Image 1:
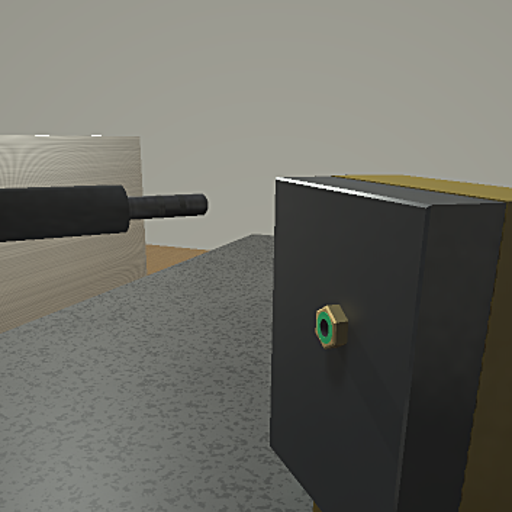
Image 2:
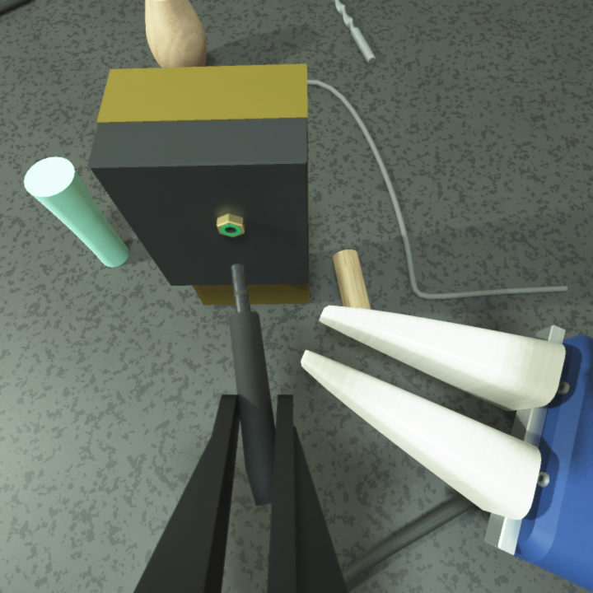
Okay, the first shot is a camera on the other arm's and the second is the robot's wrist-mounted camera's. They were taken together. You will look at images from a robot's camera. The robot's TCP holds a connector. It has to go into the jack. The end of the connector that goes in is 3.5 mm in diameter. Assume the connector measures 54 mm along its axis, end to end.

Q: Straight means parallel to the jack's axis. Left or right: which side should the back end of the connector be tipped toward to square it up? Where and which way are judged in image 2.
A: Left
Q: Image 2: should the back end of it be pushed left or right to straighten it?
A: left
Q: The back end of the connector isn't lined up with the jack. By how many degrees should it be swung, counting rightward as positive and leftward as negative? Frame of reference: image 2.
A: -9.4°
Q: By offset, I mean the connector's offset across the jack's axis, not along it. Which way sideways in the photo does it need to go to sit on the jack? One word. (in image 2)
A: left
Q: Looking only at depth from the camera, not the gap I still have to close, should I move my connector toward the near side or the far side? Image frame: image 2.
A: Toward the far side.
